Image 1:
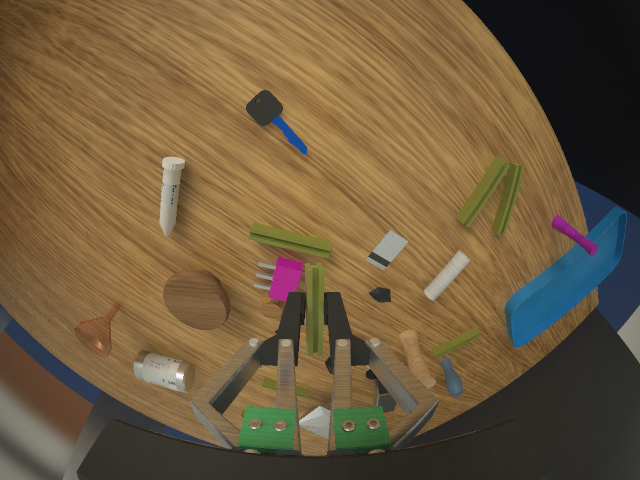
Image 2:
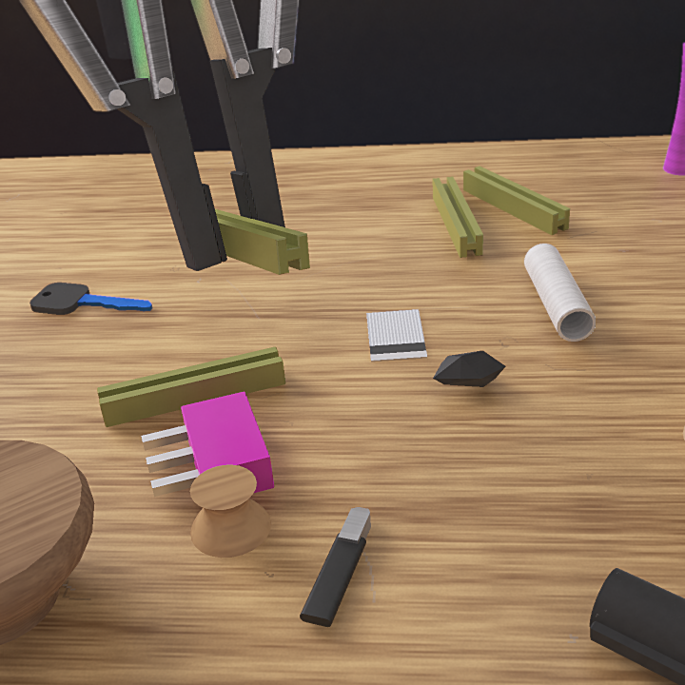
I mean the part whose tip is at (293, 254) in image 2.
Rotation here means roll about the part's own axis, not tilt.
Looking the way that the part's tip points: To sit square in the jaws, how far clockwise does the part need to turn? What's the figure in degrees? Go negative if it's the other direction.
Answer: 8
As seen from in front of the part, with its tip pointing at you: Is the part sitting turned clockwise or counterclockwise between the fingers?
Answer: clockwise
